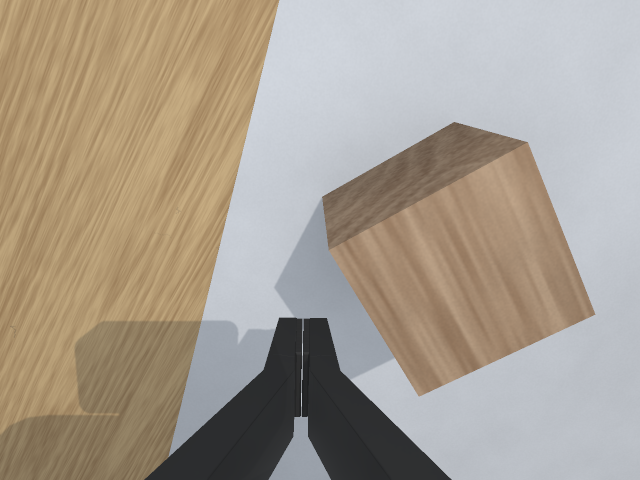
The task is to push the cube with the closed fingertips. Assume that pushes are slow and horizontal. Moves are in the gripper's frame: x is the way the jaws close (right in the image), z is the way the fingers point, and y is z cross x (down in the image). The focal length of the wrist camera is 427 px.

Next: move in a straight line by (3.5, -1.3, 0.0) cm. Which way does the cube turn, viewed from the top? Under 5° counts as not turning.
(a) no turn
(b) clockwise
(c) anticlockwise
c

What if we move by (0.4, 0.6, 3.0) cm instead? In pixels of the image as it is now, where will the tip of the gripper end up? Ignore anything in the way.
(313, 313)

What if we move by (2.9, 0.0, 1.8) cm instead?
(396, 314)

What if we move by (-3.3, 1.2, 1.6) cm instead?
(198, 349)

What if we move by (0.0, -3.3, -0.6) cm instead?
(304, 243)
